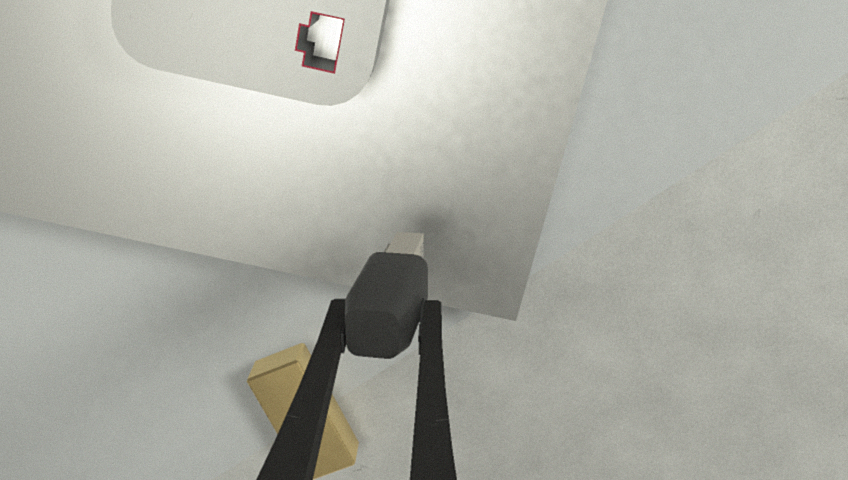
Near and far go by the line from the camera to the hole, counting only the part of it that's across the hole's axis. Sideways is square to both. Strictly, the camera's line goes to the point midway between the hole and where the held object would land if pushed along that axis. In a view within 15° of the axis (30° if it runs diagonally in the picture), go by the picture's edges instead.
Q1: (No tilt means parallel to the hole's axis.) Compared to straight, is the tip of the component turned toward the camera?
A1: Yes
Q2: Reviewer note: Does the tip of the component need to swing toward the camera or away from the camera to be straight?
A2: The tip needs to swing 5° away from the camera.
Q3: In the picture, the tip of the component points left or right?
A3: right
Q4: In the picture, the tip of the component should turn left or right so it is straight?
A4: left
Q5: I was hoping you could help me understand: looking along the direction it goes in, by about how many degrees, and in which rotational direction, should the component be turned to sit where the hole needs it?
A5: 12° clockwise
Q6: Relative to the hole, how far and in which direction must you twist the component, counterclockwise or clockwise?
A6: Twist it 12° clockwise.
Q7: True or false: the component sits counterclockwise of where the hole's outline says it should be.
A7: True.
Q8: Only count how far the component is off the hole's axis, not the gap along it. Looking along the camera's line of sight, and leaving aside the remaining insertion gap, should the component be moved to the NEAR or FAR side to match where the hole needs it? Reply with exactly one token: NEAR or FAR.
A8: NEAR
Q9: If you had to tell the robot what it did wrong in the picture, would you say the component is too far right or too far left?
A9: I'd say it's too far right.
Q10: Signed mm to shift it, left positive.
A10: 37.1 mm
